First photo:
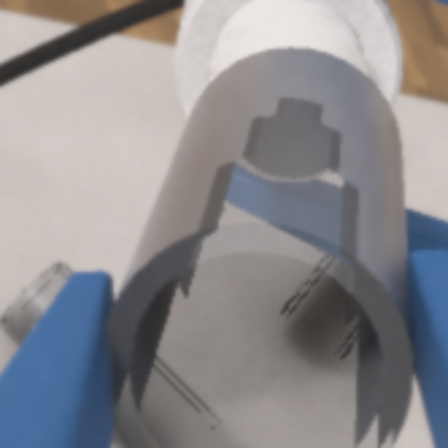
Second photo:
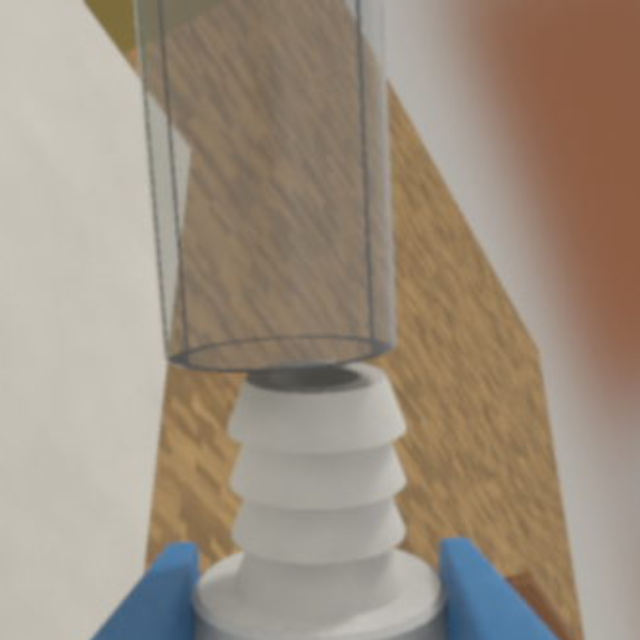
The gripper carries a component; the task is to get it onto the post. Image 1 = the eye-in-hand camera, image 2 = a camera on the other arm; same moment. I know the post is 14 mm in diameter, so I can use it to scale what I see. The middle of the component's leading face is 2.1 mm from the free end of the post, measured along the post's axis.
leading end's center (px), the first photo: (292, 153)
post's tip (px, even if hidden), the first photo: (293, 114)
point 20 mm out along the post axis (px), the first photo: (299, 183)
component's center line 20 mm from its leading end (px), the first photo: (279, 234)
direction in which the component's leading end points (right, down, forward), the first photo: [0.07, -0.27, 0.96]
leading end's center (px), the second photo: (280, 352)
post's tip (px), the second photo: (315, 376)
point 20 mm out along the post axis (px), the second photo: (310, 106)
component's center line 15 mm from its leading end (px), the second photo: (268, 149)
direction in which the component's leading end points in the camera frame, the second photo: [0.05, 0.97, 0.24]
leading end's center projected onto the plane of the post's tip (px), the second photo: (281, 379)
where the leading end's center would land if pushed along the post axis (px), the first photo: (292, 146)
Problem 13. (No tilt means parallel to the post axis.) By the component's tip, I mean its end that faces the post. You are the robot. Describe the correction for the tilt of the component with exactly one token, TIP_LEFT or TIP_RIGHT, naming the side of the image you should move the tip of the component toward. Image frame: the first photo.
TIP_LEFT
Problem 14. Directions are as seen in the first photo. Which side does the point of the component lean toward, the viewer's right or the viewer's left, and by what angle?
The viewer's right, 4.0°
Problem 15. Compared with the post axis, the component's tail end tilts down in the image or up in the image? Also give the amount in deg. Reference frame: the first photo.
down, 0.8°
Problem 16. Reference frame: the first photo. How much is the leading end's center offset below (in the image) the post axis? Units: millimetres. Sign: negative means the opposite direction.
2.7
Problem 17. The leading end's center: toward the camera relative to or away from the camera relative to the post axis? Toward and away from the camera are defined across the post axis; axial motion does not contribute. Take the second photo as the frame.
toward
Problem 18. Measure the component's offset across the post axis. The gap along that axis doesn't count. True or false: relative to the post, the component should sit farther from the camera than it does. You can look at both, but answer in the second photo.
True
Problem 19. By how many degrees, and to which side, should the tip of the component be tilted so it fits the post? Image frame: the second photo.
2.0° to the left
